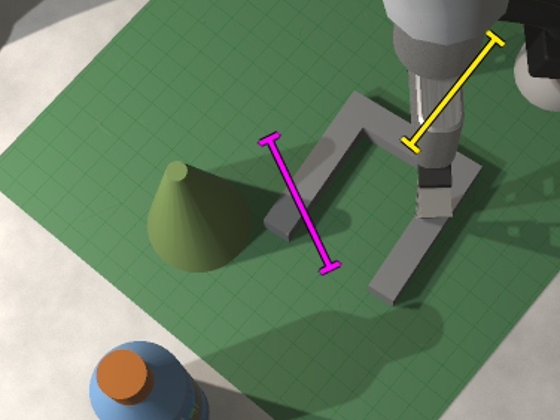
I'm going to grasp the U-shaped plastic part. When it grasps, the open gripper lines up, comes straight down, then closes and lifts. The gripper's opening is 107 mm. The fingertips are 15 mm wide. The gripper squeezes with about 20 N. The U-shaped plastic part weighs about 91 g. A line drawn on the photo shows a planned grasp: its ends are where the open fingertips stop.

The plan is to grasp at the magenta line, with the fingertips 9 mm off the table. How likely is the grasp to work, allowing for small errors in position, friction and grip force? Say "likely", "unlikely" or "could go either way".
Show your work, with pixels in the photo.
Open fingertips: [269, 139] and [329, 267]
Way in: clear.
The fingers overlap it by 7 mm from their tips.
Width at the pads: 33 mm
Once gripped, the pads press on it head-on.
Weight: about 91 g
Center of mass: [381, 185], 61 mm horizontally from the middle of where it's gripped
The pads can hold that.
Answer: likely
